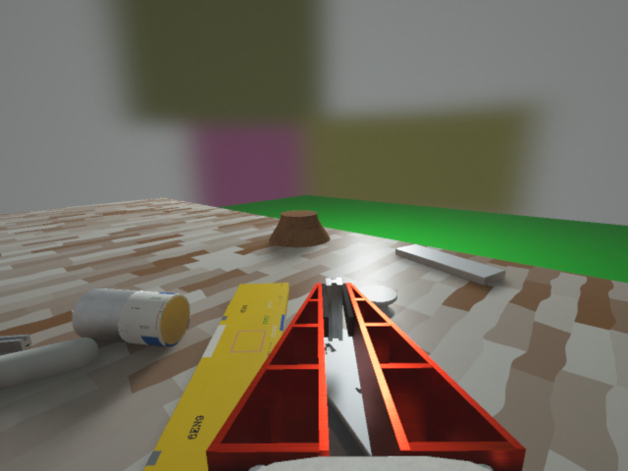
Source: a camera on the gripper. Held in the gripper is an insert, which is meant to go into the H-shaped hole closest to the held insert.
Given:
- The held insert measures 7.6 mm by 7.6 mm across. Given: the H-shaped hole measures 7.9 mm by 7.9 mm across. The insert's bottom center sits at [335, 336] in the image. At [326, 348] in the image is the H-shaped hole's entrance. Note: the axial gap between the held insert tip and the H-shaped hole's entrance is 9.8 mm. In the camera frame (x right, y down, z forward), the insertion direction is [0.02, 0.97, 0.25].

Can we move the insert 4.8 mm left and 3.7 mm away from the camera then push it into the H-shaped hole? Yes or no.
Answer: No. Swing the insert's rear end 4° away from the camera, pivoting on its bottom. Twist it 26° counterclockwise, as seen from its rear end. Then make that move, and guide it straight in.
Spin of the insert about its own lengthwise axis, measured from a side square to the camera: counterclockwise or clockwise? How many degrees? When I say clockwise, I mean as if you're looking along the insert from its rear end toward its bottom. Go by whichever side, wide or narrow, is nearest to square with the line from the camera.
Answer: Unclear from this view: somewhere between 6° clockwise and 22° counterclockwise. A closer look or another angle would help.
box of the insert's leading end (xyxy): [327, 332, 342, 341]
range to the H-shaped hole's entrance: 17.6 cm
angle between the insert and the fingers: 86°
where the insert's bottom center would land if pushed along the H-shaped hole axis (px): [335, 353]
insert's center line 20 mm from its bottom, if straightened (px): [335, 301]
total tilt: 4°
